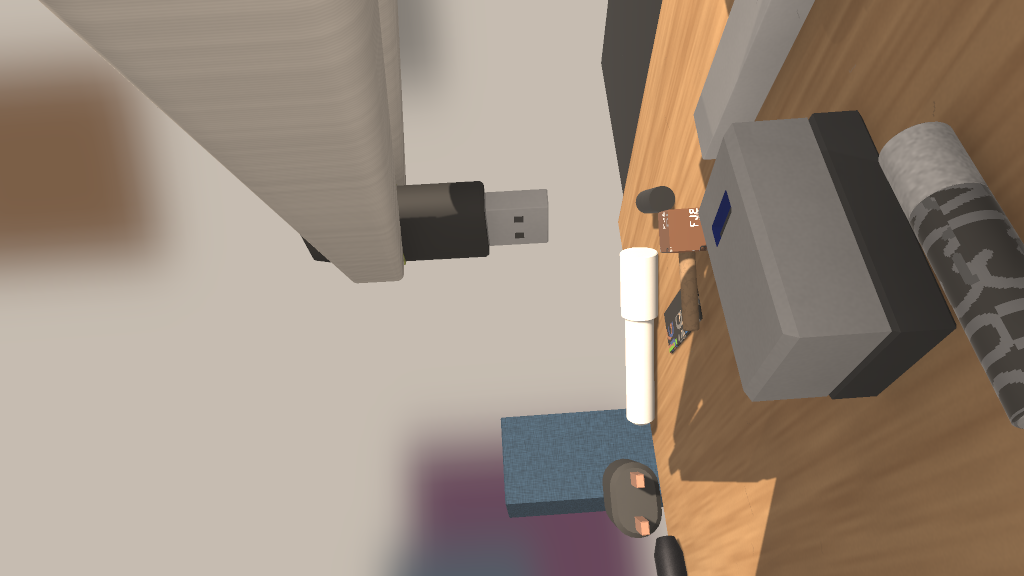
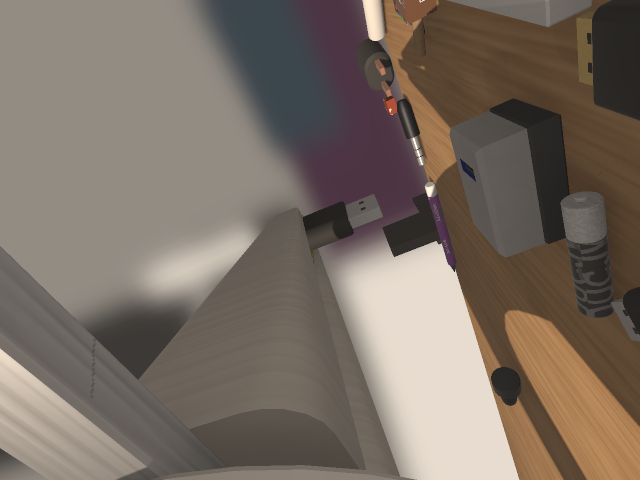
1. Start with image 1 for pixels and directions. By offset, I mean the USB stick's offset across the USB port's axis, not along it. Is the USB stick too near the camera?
Yes
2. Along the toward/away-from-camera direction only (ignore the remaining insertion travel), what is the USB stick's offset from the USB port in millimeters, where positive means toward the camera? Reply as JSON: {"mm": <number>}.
{"mm": 0.9}
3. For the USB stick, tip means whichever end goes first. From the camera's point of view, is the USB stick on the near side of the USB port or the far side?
The near side.
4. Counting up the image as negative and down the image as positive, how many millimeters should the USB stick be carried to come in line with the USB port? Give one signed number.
+3.0 mm
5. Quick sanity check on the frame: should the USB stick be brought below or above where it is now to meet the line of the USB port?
Below
